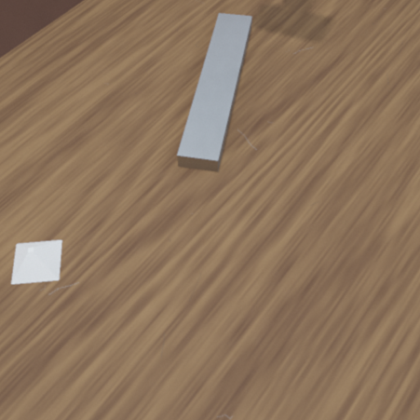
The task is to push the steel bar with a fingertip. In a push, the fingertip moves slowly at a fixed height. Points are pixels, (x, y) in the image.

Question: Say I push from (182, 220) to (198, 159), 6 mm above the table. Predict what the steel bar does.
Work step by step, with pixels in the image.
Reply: In the image, it goes mostly up.
The center of mass is at (218, 84).
The push's line passes through the center of mass.
Pushing up, through the center of mass, slides it with almost no turn.
Answer: It slides along with almost no turn.
